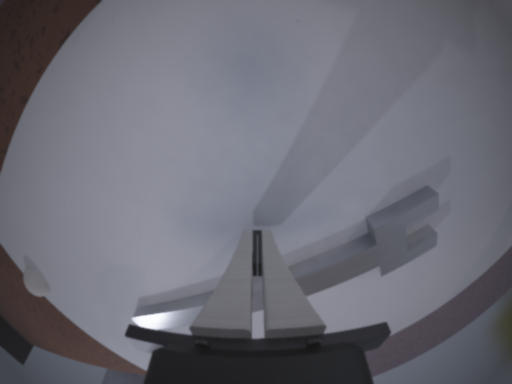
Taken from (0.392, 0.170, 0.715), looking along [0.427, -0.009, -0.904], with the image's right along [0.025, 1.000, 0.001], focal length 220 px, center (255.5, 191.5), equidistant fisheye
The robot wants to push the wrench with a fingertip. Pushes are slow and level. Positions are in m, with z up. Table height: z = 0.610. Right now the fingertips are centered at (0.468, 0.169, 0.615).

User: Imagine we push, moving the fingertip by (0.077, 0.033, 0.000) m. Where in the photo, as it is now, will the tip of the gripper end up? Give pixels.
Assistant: (300, 310)

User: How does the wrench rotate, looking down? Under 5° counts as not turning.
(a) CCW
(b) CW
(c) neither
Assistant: b

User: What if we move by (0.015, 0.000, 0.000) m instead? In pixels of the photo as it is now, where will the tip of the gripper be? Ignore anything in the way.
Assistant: (257, 255)
